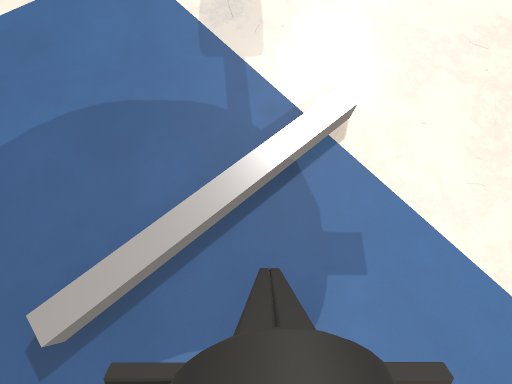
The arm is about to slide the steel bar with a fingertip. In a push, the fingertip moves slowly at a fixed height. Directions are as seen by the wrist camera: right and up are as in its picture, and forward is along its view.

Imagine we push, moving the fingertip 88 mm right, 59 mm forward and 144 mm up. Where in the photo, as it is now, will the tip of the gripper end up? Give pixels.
(381, 59)

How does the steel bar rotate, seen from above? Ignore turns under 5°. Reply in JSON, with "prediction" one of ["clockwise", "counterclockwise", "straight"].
{"prediction": "straight"}
